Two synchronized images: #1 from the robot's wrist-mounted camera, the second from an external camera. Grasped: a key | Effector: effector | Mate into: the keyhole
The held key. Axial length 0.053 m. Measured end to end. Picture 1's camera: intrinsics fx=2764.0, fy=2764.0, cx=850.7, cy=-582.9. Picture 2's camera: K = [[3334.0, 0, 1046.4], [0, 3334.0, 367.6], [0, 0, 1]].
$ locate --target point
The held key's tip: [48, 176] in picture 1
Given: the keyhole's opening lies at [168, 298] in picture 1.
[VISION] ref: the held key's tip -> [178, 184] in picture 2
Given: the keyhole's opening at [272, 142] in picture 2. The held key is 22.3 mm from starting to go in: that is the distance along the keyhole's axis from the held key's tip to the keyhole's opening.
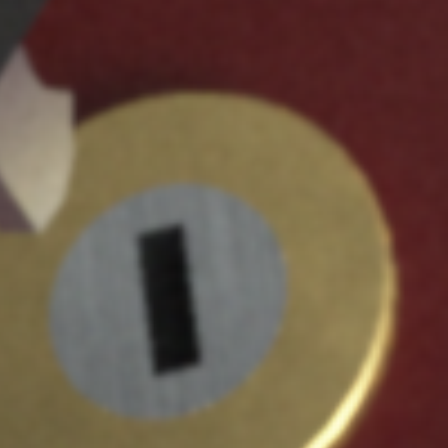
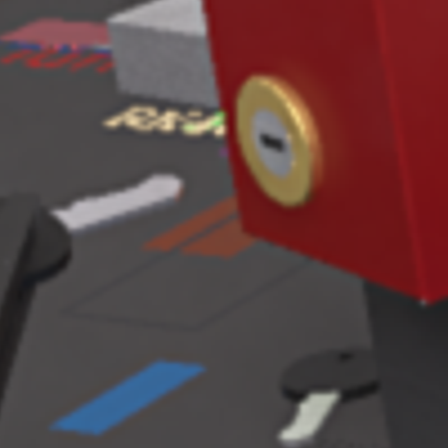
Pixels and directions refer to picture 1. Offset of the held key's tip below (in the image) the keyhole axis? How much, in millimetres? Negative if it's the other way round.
0.6
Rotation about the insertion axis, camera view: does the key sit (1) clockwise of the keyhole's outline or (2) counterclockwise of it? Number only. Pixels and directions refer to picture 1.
1
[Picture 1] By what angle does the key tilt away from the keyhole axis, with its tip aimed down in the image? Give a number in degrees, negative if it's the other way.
0
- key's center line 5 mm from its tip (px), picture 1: [26, 142]
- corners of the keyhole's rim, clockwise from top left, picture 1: [135, 234], [183, 222], [202, 365], [153, 378]
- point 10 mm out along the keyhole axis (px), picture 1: [135, 242]
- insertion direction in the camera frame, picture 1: [-0.01, 0.58, 0.81]
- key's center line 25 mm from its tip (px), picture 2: [65, 222]
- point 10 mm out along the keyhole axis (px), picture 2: [229, 157]
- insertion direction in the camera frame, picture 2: [0.71, -0.32, 0.63]
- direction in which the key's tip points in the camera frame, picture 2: [0.71, -0.32, 0.63]
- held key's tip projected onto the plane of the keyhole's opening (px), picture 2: [274, 152]
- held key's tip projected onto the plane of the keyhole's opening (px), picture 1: [133, 309]
